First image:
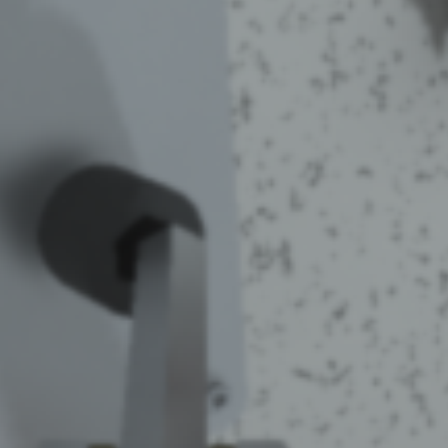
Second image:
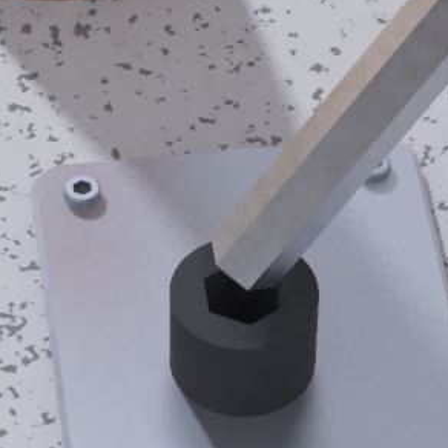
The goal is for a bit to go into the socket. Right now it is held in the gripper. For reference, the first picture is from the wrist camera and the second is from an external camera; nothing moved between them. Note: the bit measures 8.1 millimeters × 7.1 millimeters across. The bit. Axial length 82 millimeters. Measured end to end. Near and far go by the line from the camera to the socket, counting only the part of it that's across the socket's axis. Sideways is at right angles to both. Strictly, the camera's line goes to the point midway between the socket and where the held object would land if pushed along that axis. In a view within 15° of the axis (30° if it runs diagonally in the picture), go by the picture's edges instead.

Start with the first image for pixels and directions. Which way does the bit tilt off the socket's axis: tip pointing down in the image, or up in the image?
Up
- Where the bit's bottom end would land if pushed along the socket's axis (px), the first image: [151, 247]
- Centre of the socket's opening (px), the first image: [146, 252]
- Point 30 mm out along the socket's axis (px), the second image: [249, 82]
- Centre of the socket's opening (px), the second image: [244, 292]
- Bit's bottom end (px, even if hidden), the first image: [173, 258]
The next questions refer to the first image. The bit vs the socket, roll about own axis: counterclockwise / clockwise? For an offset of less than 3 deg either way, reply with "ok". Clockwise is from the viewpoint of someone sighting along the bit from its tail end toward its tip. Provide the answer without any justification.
ok
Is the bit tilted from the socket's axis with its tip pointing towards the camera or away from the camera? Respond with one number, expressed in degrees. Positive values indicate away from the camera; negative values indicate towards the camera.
26.5
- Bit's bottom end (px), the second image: [240, 265]
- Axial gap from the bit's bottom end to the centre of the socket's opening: 0.0046 m
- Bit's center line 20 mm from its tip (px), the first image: [170, 339]
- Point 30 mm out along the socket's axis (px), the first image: [313, 330]
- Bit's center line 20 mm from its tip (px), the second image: [352, 131]
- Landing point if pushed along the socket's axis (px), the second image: [239, 295]
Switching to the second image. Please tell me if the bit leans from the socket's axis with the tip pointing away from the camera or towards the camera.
Towards
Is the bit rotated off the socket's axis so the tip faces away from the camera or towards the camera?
Towards
